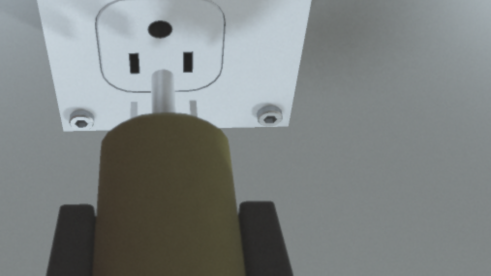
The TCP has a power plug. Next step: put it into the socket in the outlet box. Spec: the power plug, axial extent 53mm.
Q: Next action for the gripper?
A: It's lined up and straight, so slide it straight in.
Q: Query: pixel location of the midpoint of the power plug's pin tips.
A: (163, 93)
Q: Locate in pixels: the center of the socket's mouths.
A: (160, 47)
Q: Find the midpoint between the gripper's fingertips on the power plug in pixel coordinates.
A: (167, 236)
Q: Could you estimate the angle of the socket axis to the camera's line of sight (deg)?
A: 45.6°
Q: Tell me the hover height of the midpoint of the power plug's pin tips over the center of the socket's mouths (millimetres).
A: 14 mm
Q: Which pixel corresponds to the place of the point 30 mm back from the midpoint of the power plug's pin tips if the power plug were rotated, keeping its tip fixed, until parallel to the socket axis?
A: (166, 224)
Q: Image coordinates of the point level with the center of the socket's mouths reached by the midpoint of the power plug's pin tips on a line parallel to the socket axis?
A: (161, 47)
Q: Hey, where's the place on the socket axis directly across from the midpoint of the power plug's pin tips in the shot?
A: (161, 94)
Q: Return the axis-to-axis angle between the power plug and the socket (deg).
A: 0.0°
